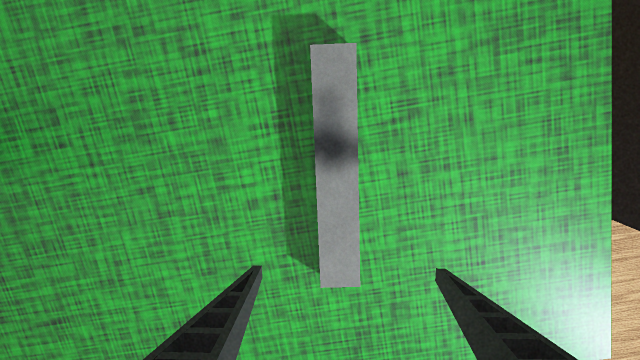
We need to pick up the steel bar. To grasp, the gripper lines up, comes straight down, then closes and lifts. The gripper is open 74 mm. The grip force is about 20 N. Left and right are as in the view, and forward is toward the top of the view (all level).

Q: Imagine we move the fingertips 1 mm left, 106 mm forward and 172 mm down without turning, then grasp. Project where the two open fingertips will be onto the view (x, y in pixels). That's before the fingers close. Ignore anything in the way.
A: (293, 60) and (381, 61)

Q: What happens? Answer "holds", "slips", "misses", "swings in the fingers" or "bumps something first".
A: swings in the fingers

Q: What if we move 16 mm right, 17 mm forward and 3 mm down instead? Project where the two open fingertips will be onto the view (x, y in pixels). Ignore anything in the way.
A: (299, 232) and (473, 235)

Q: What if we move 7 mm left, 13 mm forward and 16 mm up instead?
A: (234, 260) and (432, 263)
